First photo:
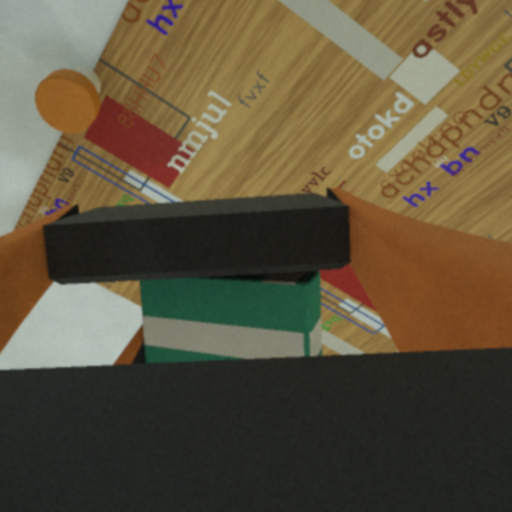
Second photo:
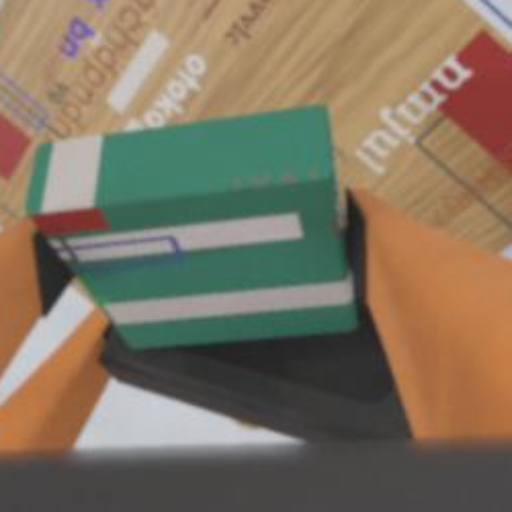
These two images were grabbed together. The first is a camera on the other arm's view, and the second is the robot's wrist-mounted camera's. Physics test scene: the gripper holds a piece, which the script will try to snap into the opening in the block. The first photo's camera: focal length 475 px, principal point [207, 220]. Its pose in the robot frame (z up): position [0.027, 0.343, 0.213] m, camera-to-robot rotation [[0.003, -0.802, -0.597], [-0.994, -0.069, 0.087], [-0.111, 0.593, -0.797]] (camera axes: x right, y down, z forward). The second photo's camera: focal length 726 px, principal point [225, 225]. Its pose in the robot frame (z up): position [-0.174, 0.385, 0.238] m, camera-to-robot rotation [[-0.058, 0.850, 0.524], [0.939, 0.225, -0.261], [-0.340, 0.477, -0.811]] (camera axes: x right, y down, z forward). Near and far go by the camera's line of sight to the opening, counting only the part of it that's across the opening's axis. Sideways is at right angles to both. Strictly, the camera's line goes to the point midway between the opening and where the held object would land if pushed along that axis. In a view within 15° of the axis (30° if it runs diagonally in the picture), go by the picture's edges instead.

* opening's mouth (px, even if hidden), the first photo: [200, 263]
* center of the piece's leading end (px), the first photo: [226, 271]
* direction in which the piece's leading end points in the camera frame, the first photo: [-0.05, -0.99, -0.14]
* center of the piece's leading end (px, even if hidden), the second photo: [240, 309]
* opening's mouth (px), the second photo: [271, 325]
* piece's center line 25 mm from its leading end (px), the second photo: [216, 254]
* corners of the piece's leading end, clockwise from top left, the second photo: [136, 291], [349, 270], [355, 329], [131, 348]
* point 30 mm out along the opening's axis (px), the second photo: [243, 262]
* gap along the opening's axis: 0.30 cm
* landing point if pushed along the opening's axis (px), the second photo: [242, 315]
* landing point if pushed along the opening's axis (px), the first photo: [225, 261]

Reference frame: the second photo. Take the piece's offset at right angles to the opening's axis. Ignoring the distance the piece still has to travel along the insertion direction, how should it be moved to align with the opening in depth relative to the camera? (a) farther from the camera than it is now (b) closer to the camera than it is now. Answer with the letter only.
b

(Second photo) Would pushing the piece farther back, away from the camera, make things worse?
Yes

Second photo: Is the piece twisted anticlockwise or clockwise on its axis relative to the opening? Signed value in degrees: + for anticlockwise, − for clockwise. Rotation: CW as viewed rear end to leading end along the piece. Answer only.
+21

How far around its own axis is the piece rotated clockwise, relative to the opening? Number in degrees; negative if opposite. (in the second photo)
-21

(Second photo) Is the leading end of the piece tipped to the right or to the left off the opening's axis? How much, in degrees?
left, 2°

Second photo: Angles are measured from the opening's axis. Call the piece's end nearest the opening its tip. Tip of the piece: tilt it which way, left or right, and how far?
2° to the right

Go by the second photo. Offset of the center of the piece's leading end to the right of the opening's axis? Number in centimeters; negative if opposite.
-0.50

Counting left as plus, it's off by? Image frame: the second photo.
5.0 mm

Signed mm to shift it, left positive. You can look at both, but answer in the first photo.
7.6 mm

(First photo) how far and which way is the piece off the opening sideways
7.6 mm right
